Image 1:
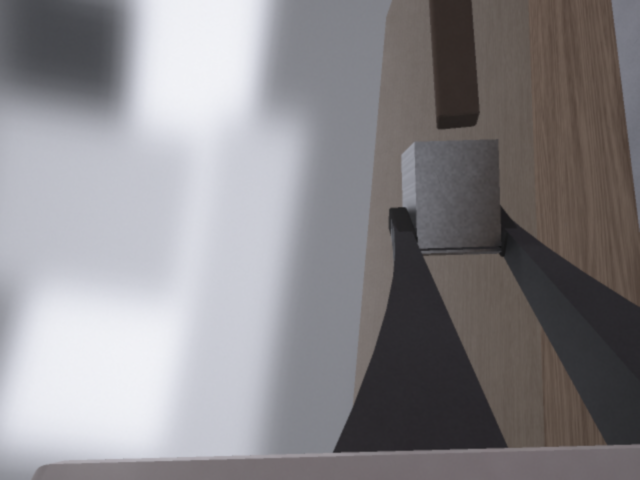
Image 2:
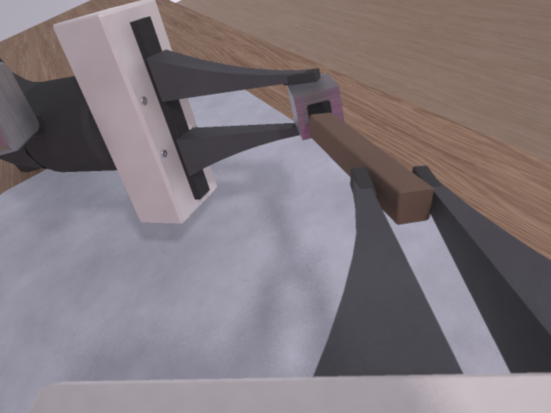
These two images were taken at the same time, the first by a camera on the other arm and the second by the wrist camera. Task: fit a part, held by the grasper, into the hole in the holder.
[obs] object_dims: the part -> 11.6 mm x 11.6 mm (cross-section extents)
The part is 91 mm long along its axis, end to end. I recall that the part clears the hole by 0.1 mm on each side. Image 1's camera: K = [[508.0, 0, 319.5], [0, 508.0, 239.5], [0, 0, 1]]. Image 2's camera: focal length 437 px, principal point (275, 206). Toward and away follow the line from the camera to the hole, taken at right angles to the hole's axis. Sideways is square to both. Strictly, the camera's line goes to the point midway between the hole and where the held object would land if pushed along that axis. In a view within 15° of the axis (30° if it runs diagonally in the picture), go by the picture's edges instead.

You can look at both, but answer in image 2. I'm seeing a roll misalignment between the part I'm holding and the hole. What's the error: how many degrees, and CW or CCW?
11° CW
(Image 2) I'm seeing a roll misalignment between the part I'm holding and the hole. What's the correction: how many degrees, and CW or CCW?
11° CCW
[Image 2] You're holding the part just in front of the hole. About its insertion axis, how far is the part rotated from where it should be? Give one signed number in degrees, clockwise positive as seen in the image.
+11°
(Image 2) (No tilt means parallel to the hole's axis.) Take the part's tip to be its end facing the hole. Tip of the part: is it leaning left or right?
Left.
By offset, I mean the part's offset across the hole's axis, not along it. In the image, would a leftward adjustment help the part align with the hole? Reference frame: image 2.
No
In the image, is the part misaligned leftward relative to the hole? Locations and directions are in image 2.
Yes
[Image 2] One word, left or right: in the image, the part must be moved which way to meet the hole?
right
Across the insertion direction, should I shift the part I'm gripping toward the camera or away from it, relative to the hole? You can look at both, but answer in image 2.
I should shift it toward the camera.
